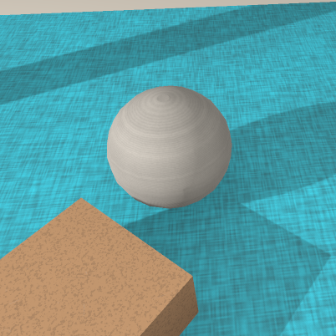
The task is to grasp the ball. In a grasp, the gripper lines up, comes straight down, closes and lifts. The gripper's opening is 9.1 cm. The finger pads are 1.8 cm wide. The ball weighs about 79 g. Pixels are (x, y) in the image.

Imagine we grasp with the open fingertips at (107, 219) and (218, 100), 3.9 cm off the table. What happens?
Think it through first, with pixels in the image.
Way in: clear.
The fingers overlap it by 2.4 cm from their tips.
Width at the pads: 5.9 cm
Once gripped, the pads press on it about 10° from head-on.
Weight: about 79 g
Center of mass: (171, 146), 0.7 cm horizontally from the middle of where it's gripped
The pads can hold that.
Answer: It's held firmly, and lifts cleanly.
